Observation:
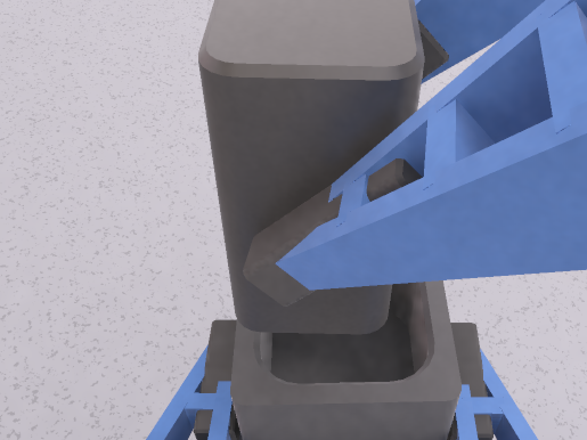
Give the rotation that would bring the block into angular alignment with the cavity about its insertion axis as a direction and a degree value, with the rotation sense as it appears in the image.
anticlockwise 2 deg
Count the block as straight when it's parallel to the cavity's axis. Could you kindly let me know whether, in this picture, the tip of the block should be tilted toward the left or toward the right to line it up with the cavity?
The tip should be tilted toward the right.
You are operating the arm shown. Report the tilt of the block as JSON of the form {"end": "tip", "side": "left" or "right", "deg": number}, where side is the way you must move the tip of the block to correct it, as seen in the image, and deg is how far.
{"end": "tip", "side": "right", "deg": 2}
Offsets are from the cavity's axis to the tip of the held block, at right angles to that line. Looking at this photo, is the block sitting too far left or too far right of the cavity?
It's sitting too far left.
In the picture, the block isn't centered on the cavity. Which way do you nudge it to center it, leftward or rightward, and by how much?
Rightward, 4.7 mm
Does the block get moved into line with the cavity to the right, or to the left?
right
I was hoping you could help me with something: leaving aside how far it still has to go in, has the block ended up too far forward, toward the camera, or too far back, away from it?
forward
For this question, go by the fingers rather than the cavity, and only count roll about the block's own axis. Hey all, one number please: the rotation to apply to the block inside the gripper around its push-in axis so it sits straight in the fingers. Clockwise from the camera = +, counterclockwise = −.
8°
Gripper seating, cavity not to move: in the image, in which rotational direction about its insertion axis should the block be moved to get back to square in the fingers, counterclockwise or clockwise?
Clockwise
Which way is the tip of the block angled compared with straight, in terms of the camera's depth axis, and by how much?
Toward the camera, 2°
